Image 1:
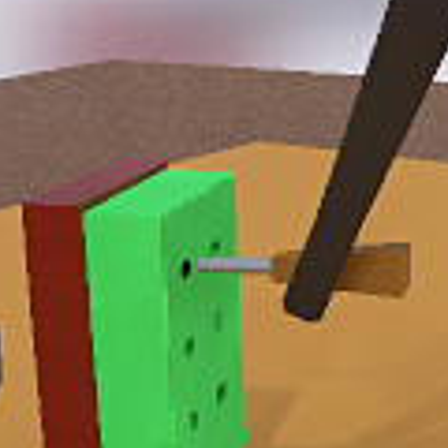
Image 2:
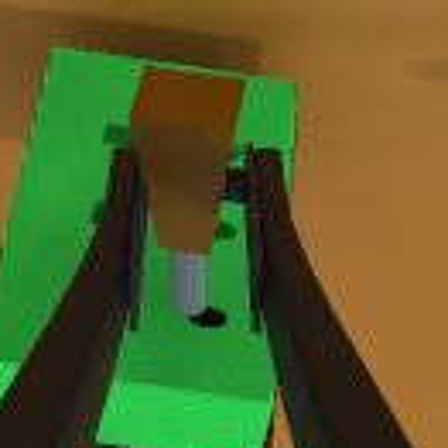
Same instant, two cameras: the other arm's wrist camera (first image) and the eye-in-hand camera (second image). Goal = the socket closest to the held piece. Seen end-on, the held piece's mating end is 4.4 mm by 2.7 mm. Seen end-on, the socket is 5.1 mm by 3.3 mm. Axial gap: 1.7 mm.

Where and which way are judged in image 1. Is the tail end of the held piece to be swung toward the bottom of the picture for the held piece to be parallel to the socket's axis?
yes
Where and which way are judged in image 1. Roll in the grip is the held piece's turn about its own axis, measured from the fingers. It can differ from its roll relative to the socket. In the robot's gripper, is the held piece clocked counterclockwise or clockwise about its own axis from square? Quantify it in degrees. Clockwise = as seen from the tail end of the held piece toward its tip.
Hard to tell from this view: somewhere between 17 deg clockwise and 11 deg counterclockwise. I'd look again from closer, or from another side.
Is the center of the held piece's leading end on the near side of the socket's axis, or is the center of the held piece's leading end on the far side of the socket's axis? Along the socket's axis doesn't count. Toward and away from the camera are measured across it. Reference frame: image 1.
far side
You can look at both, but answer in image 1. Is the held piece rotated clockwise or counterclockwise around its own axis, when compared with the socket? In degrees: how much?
Can't tell exactly from this view: probably between 30 deg clockwise and 2 deg clockwise. I'd look again from closer, or from another side.
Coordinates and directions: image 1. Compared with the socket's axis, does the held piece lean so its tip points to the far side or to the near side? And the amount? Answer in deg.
5 deg to the near side
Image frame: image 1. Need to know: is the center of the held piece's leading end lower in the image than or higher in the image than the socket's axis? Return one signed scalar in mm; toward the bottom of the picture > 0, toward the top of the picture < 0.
-0.9
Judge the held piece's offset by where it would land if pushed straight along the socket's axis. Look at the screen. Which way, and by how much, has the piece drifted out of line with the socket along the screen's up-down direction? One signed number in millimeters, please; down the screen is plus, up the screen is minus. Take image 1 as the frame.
-0.9 mm
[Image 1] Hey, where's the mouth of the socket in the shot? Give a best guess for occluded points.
(185, 269)
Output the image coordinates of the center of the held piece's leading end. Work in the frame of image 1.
(200, 265)
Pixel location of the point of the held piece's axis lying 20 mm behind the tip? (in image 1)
(311, 267)
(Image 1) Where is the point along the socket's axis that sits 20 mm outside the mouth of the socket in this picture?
(294, 275)
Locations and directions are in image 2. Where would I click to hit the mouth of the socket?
(207, 317)
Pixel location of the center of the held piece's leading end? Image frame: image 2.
(187, 307)
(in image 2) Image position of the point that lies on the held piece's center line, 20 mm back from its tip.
(187, 201)
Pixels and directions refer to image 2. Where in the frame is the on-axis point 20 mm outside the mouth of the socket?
(226, 215)
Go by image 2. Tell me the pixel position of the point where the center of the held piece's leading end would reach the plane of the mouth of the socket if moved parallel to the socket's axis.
(185, 315)
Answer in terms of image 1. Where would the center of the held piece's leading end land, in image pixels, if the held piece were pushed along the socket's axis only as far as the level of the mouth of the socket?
(191, 264)
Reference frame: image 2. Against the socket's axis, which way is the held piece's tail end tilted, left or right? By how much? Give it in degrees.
5 deg left
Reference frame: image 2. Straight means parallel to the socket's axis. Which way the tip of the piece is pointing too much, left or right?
It points too much to the right.
